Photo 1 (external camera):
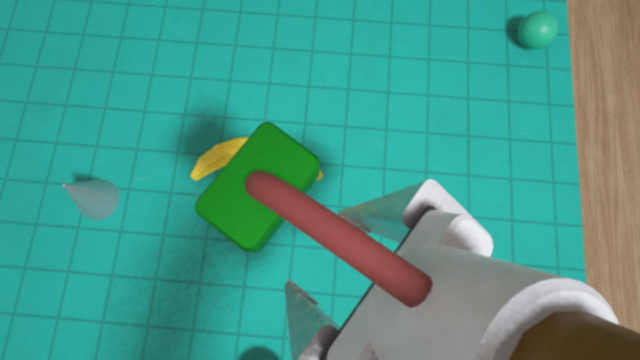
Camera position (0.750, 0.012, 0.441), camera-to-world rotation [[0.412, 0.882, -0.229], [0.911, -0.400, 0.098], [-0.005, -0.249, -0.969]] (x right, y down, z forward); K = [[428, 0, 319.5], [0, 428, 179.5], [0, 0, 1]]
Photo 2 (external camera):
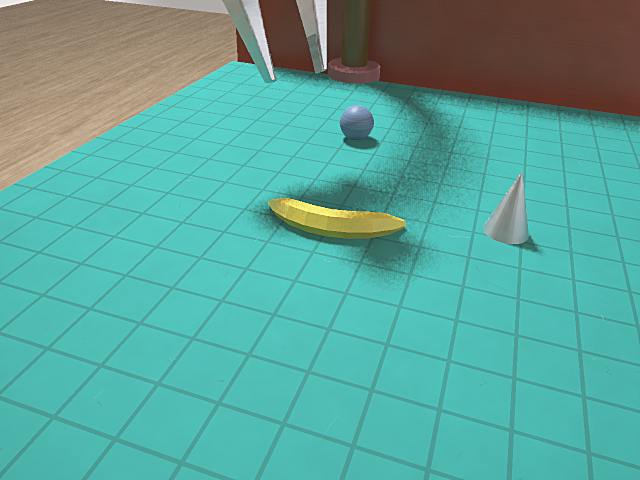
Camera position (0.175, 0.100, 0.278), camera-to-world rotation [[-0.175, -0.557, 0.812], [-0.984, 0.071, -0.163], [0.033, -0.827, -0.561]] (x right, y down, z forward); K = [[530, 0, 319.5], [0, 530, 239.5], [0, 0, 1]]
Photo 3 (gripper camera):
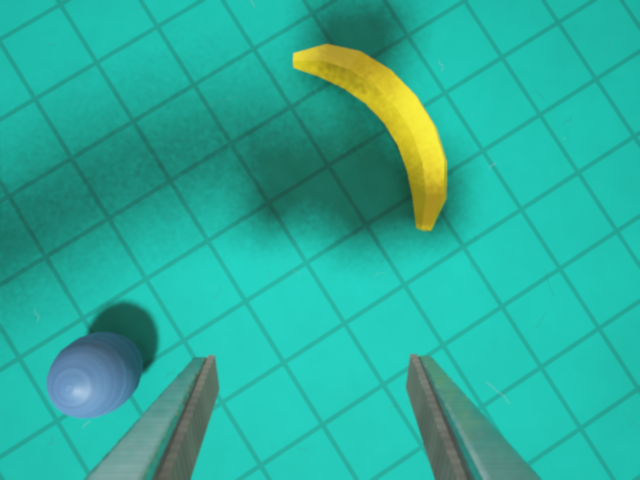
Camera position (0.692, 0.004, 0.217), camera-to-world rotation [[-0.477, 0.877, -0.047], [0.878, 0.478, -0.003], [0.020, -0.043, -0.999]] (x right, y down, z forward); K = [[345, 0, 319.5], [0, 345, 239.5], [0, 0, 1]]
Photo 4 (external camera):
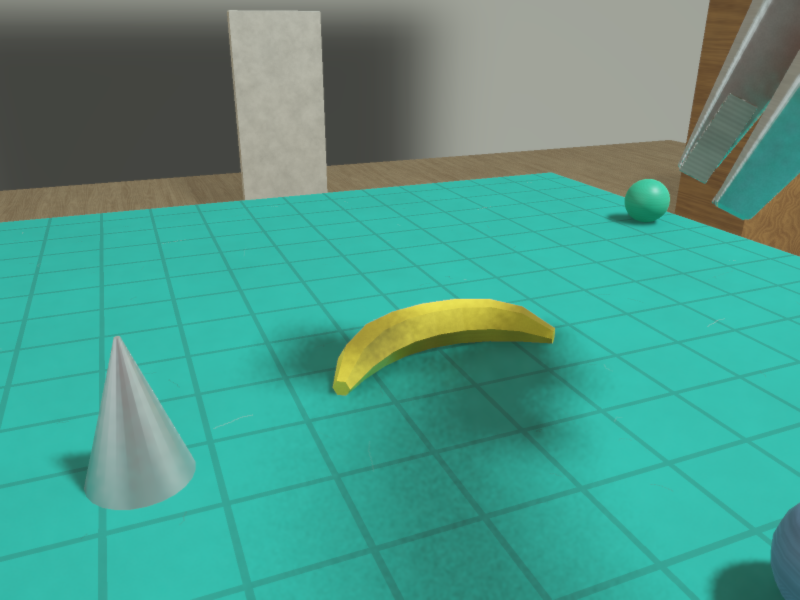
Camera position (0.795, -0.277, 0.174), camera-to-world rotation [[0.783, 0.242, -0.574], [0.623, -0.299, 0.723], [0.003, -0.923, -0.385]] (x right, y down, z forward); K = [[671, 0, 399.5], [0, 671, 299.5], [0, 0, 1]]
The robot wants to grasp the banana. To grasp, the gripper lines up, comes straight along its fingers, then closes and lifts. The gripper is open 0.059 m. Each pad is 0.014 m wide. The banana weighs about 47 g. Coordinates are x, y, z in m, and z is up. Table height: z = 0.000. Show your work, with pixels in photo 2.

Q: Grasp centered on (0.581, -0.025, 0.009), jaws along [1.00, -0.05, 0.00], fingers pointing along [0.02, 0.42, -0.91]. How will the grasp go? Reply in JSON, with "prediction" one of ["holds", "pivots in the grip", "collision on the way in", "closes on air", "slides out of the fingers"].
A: Open fingertips: (359, 211) and (372, 244)
Their height above the table: 0.009 m
Way in: clear.
The fingers overlap it by 0.016 m from their tips.
Width at the pads: 0.025 m
Once gripped, the pads press on it head-on.
Weight: about 47 g
Center of mass: (330, 219)
The pads can hold that.
Answer: {"prediction": "holds"}
